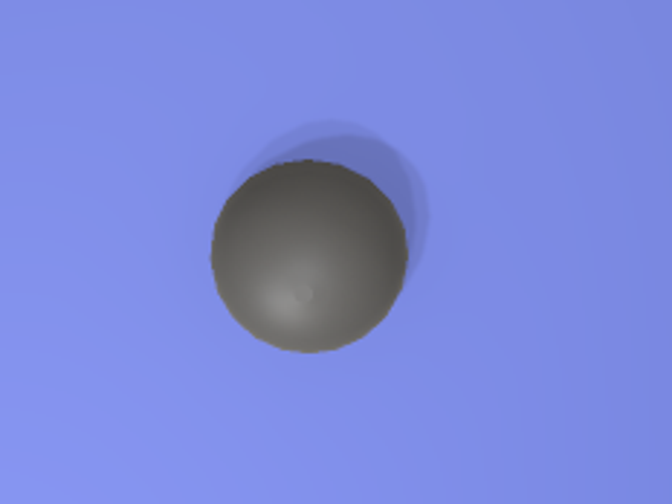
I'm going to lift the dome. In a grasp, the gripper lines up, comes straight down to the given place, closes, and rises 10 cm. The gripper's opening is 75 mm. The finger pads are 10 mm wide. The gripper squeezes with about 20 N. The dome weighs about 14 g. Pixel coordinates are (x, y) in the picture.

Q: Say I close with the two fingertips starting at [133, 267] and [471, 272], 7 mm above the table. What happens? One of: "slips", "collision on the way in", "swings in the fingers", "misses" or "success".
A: success
